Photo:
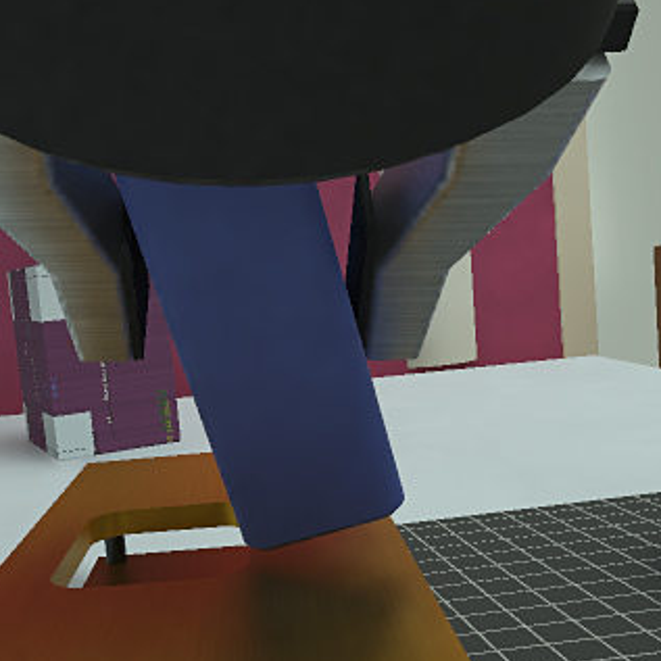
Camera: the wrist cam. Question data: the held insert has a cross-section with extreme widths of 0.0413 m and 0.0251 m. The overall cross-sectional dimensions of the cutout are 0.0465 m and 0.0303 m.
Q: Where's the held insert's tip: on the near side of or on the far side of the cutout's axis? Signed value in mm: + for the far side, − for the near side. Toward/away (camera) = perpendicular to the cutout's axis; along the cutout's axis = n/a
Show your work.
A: Tip at (313, 476), cutout at (159, 539)
Gap along the axis ≈ 8.1 mm
Pushed straight in, it lands at (318, 523)
Its miss has a component of 1.3 px to the far side
Scale that way ≈ 1.56 px/mm
Offset = 1.3 / 1.56 = 0.8 mm
Answer: 0.8
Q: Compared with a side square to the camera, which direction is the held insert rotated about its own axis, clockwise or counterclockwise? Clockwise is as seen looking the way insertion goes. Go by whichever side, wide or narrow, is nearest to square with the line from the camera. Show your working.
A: Across its tip, its midline runs from (248, 494) to (380, 457)
Square to the camera, that would run from (248, 495) to (379, 456)
So it's rolled about 2° clockwise
Answer: Clockwise
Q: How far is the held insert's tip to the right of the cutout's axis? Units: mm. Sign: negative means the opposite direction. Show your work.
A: Tip at (313, 476), cutout at (159, 539)
Gap along the axis ≈ 8.1 mm
Pushed straight in, it lands at (318, 523)
Its miss has a component of 159.0 px right
Scale that way ≈ 5.96 px/mm
Offset = 159.0 / 5.96 = 26.7 mm
Answer: 26.7
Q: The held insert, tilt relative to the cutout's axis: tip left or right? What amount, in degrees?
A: Right, 12°
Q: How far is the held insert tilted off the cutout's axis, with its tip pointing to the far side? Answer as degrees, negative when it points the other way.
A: 14
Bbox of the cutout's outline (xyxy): [42, 499, 250, 591]
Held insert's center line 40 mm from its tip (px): (242, 252)
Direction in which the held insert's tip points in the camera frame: [0.32, 0.89, 0.34]
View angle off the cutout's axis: 75°
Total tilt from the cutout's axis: 19°
